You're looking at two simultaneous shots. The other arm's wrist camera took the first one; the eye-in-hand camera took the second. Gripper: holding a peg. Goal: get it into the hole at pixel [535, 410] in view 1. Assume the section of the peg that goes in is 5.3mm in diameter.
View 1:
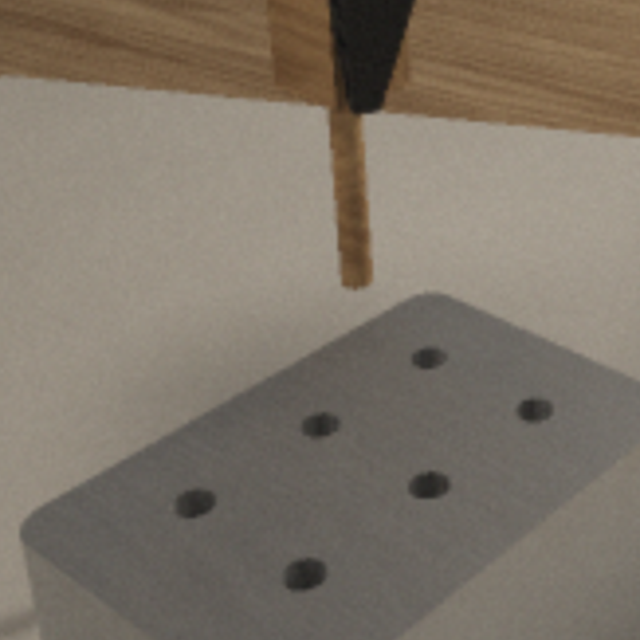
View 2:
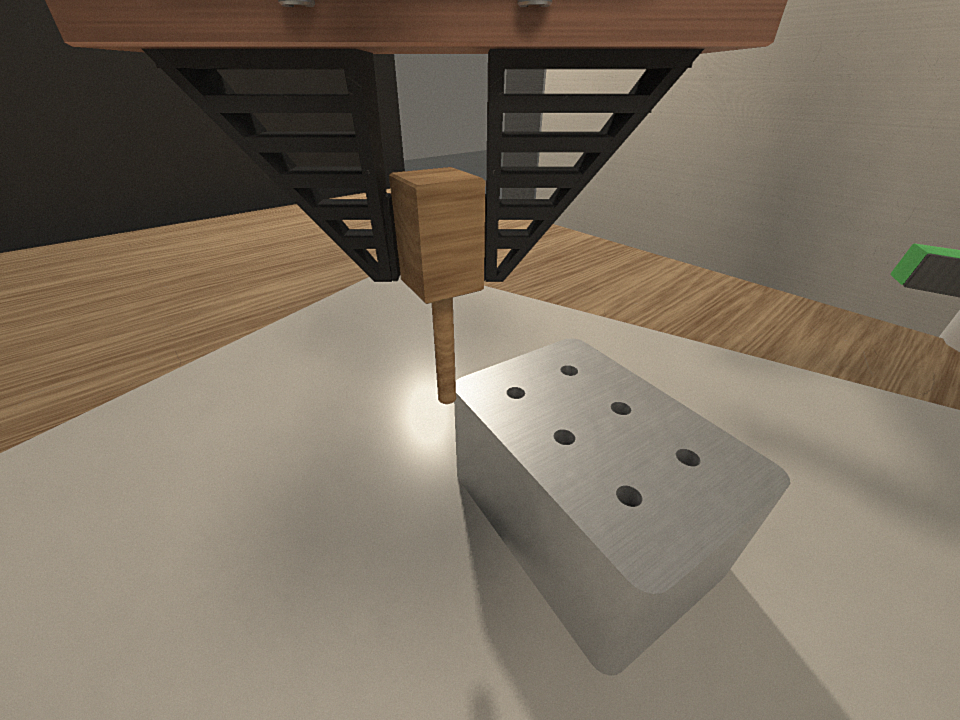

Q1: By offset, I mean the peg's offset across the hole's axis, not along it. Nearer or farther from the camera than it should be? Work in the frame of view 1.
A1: farther

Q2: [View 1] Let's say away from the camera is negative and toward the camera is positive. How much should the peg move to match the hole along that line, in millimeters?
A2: +34.3 mm

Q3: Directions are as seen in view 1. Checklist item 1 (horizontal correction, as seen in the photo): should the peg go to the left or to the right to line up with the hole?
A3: Right

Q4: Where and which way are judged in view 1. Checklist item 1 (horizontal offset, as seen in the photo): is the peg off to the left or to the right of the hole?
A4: Left

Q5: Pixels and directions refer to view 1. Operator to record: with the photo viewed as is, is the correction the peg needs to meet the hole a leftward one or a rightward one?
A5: Rightward
